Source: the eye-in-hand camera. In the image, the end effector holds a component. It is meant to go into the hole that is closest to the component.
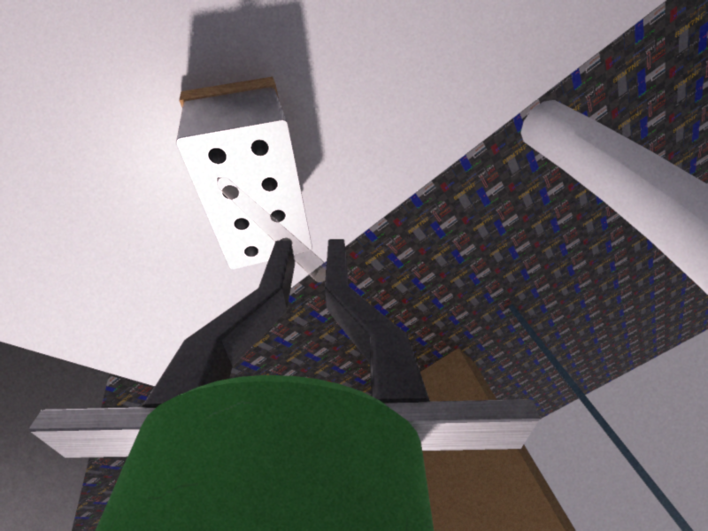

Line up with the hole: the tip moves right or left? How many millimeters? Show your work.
Tip at (218, 178), hole at (217, 155)
Gap along the axis ≈ 28.7 mm
Pushed straight in, it lands at (217, 156)
Its miss has a component of 0.4 px right
Scale that way ≈ 1.74 px/mm
Offset = 0.4 / 1.74 = 0.2 mm
Answer: 0.2 mm left

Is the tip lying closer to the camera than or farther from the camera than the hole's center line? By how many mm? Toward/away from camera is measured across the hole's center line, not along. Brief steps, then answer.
Tip at (218, 178), hole at (217, 155)
Gap along the axis ≈ 28.7 mm
Pushed straight in, it lands at (217, 156)
Its miss has a component of 0.1 px farther from the camera
Scale that way ≈ 1.53 px/mm
Offset = 0.1 / 1.53 = 0.1 mm
Answer: 0.1 mm farther

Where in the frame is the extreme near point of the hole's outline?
(217, 147)

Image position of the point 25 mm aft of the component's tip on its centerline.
(239, 198)

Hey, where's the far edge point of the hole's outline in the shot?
(217, 164)

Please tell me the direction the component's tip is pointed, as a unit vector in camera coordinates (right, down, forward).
[-0.65, -0.54, 0.53]

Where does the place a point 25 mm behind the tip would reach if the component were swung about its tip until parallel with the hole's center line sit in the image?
(218, 201)

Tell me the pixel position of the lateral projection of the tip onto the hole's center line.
(217, 178)
